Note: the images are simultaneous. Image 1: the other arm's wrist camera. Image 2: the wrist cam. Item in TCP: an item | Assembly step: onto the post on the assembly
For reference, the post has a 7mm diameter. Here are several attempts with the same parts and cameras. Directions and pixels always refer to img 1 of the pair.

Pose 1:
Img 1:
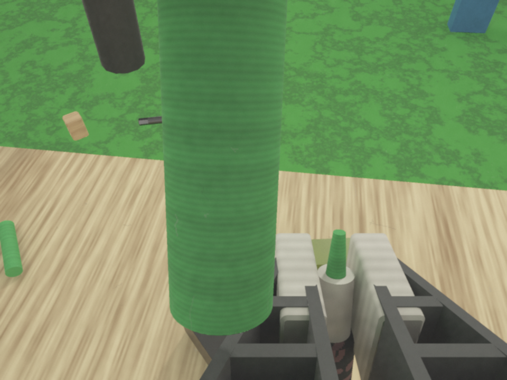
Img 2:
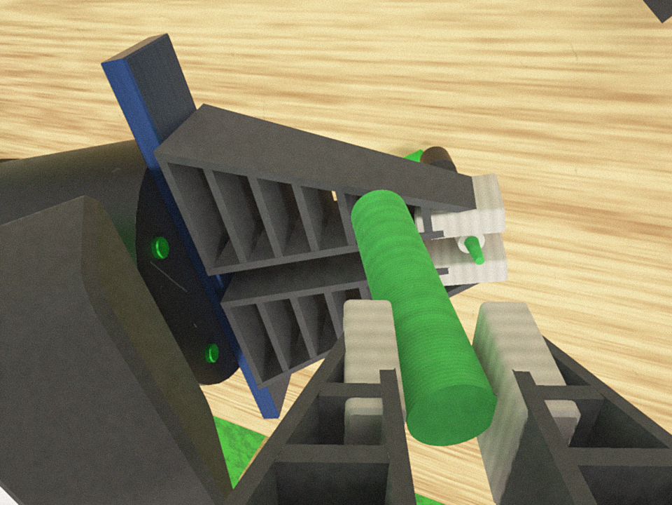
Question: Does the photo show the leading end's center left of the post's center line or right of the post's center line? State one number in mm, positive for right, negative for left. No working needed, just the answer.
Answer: -15.5

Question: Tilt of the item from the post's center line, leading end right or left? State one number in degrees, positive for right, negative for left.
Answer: -1.4

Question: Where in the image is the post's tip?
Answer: (339, 232)

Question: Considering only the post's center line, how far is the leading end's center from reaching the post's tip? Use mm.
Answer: 1.6 mm

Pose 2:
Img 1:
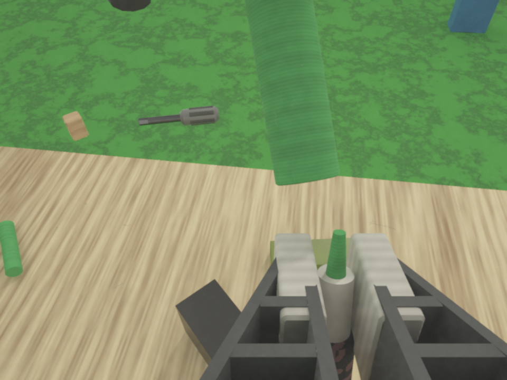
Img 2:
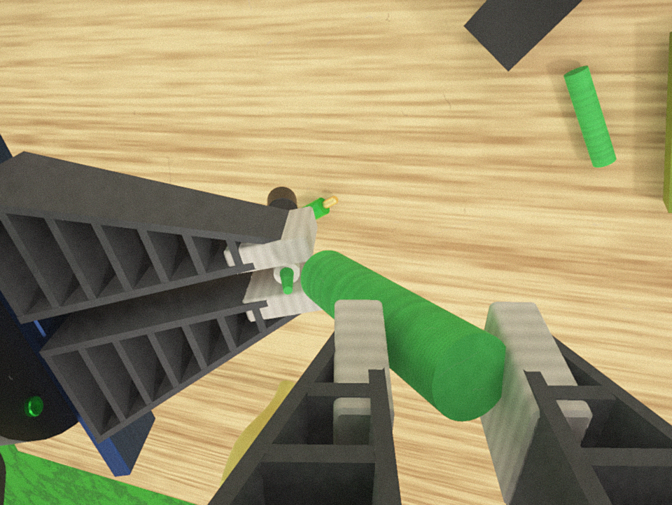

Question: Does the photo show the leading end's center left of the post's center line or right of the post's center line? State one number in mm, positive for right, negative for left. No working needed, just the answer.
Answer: -6.0

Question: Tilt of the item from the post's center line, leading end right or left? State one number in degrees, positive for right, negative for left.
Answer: +12.7

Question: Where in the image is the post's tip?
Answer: (339, 232)

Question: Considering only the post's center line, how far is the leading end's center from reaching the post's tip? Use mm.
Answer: 5.6 mm
